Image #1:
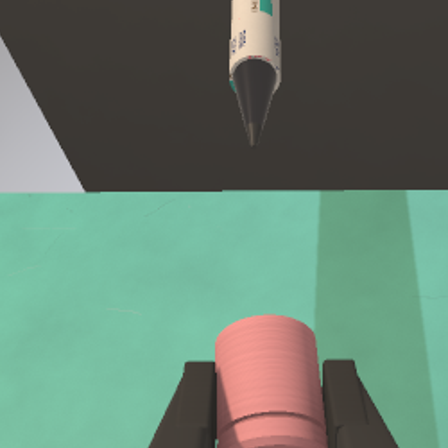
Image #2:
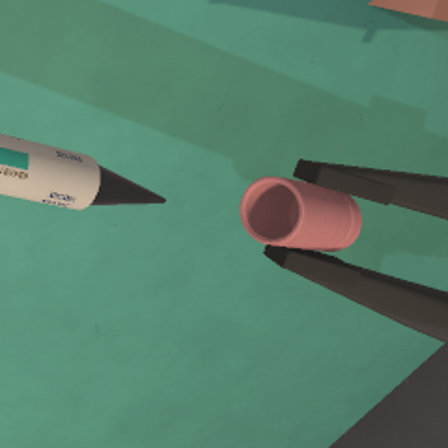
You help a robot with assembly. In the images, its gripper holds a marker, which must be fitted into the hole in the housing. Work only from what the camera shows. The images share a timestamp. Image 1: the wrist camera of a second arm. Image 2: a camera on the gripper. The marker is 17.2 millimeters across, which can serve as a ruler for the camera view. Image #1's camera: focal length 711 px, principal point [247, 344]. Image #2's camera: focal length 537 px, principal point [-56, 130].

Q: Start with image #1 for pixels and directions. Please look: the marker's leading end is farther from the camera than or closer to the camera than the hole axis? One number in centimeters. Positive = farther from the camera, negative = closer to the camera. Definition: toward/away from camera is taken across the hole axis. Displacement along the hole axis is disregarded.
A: -1.13
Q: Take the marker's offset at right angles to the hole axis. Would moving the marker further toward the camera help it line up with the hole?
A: No
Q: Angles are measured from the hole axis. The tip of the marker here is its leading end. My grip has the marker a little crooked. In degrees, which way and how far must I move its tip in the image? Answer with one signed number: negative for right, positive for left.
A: -3.2°
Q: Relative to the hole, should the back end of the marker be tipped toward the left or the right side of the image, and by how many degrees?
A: Toward the left side, 3.2 degrees
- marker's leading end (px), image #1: [253, 147]
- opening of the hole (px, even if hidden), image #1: [265, 343]
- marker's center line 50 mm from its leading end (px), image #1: [255, 48]
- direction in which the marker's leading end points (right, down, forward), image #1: [-0.01, 0.83, -0.55]
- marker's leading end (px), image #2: [163, 200]
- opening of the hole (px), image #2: [269, 209]
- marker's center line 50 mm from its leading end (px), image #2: [37, 172]
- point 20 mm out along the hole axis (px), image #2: [232, 204]
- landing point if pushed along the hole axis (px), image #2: [295, 220]
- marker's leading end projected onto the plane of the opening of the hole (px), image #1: [265, 318]
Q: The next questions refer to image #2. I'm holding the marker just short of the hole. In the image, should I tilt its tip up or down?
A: Up
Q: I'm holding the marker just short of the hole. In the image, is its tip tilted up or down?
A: Down
